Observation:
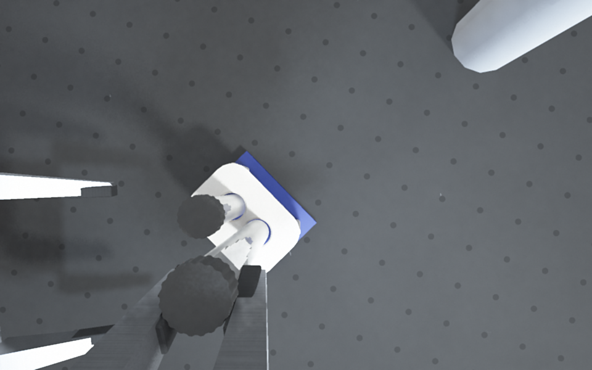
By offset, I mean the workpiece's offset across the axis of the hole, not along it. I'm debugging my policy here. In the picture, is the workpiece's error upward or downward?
Upward

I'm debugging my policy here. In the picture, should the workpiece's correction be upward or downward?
Downward
